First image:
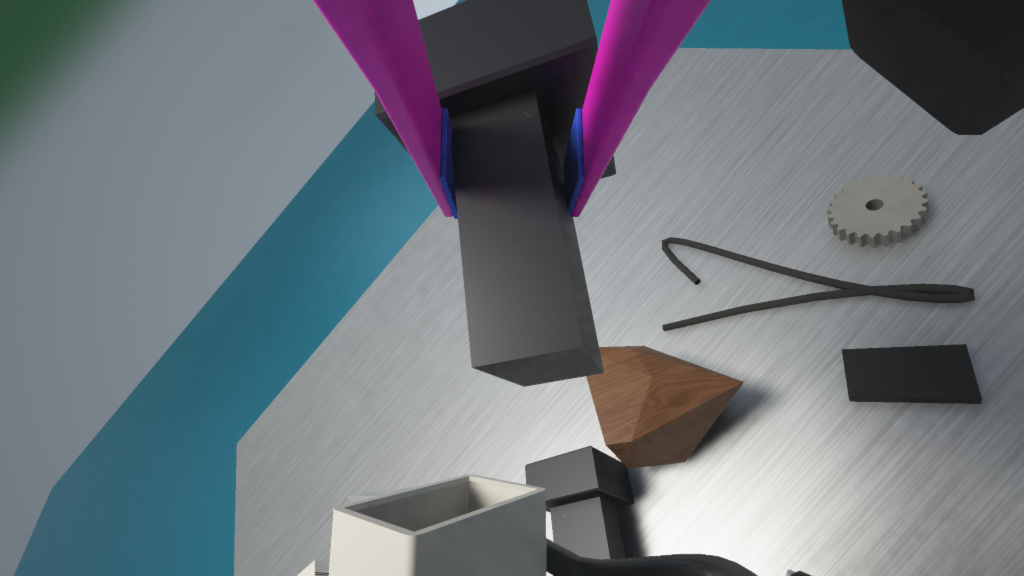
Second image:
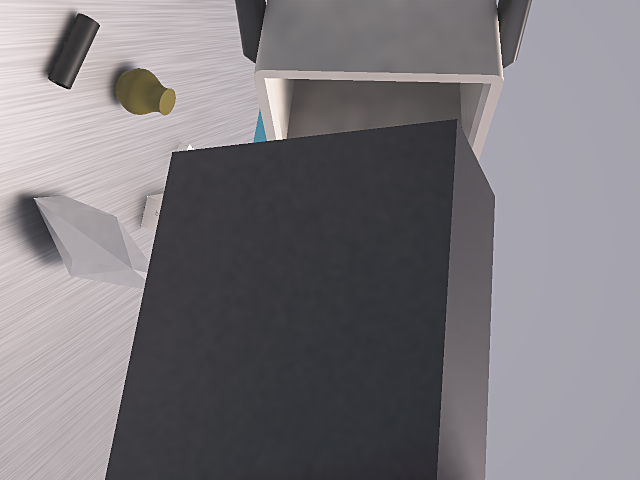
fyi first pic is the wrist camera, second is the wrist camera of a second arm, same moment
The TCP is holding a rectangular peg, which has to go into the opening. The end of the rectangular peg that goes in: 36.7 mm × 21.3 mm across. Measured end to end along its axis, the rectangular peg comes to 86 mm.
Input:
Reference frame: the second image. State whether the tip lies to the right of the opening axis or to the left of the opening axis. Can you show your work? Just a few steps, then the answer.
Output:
Tip at (335, 174), opening at (374, 125)
Gap along the axis ≈ 29.2 mm
Pushed straight in, it lands at (348, 16)
Its miss has a component of 32.0 px left
Scale that way ≈ 5.79 px/mm
Offset = 32.0 / 5.79 = 5.5 mm
Final answer: Left
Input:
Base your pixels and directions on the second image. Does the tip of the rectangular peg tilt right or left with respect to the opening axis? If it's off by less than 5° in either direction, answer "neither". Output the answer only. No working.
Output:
neither
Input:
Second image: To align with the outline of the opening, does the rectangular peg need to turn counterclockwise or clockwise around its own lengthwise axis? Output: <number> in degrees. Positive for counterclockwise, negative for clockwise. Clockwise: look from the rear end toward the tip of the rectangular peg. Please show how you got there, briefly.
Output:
Across its tip, its midline runs from (220, 183) to (478, 162)
Matched to the opening, that would run from (198, 163) to (479, 186)
So it's rolled about 22° counterclockwise
Final answer: -22
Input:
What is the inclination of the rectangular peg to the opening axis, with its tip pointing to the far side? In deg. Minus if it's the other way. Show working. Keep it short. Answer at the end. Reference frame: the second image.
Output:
If it were straight, the rectangular peg would be seen about 56° from end-on
It's seen about 67° from end-on
Its rear end leans 67 - 56 = 11° to the far side, so its tip points to the near side
Final answer: -11
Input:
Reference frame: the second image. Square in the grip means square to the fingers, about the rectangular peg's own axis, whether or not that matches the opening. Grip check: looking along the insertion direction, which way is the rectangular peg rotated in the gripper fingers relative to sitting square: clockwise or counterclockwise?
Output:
Clockwise
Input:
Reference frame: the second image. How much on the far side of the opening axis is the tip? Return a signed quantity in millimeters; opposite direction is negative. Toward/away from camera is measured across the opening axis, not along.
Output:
-25.5
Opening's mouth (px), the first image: (447, 497)
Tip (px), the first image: (547, 370)
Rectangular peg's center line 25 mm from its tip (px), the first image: (531, 267)
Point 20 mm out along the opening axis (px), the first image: (450, 409)
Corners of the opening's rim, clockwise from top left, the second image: (270, 82), (484, 87), (463, 162), (284, 156)
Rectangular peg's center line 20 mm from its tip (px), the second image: (317, 327)
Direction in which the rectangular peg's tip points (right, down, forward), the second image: [0.12, -0.95, 0.28]
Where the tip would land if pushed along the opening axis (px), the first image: (549, 513)
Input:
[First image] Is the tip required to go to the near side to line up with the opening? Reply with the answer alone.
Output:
No
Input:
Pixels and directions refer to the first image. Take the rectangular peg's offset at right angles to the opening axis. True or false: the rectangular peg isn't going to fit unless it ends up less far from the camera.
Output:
False
